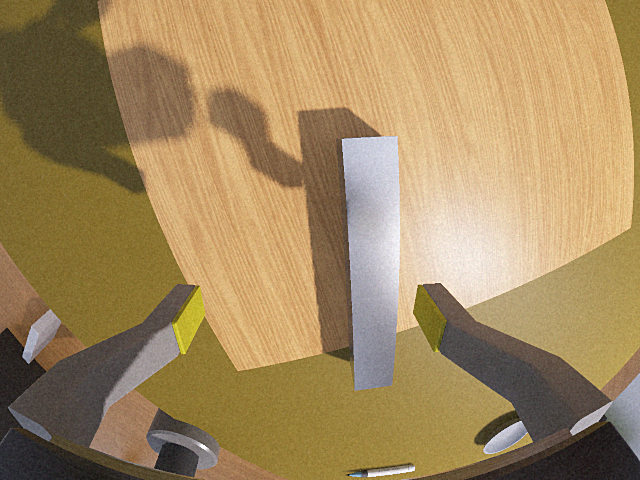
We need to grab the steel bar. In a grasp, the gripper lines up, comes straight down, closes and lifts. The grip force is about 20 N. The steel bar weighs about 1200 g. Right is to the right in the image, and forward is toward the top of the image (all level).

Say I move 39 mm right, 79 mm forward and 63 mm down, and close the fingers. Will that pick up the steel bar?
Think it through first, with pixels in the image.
Open fingertips: (297, 107) and (449, 117)
Their height above the table: 16 mm
Way in: clear.
Between the pads: nothing. They close 7 mm to the side of it.
Answer: No.

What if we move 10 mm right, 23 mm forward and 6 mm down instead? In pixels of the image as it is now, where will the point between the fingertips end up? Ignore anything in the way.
(333, 241)

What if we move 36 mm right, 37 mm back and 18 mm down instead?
(379, 340)

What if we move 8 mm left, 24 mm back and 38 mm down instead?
(294, 302)

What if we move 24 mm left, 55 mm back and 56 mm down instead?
(273, 327)

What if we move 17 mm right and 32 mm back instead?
(347, 359)

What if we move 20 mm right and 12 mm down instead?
(355, 286)

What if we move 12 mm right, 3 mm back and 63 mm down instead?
(329, 249)

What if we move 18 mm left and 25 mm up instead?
(255, 340)
